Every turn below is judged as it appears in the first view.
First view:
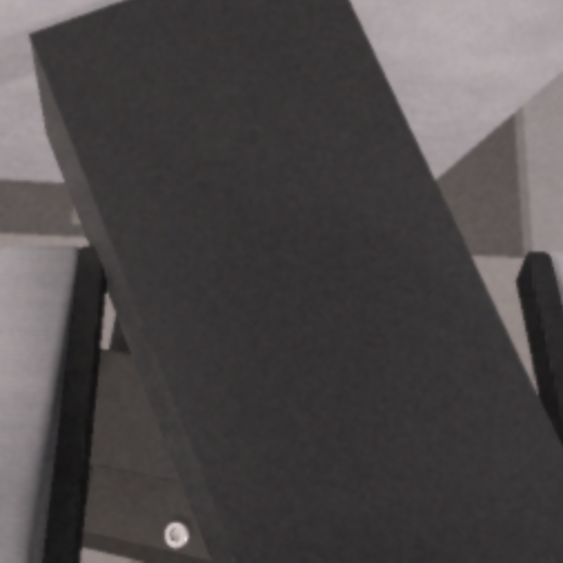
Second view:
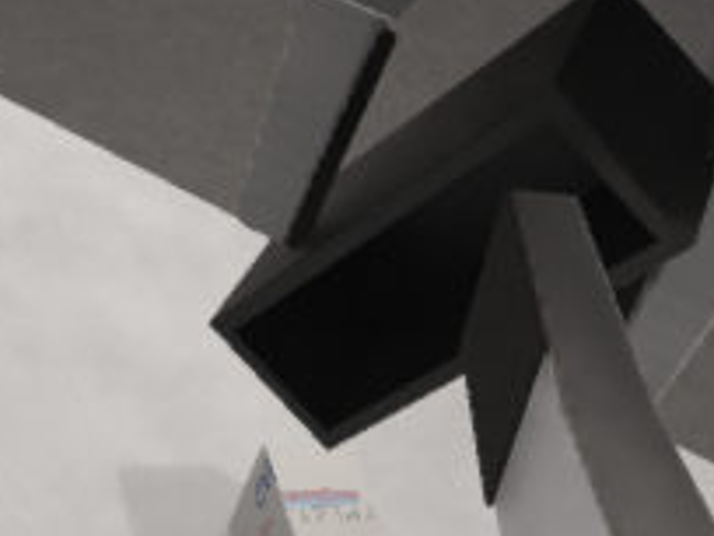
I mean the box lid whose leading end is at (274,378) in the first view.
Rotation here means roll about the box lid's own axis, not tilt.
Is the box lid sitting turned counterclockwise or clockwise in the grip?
counterclockwise
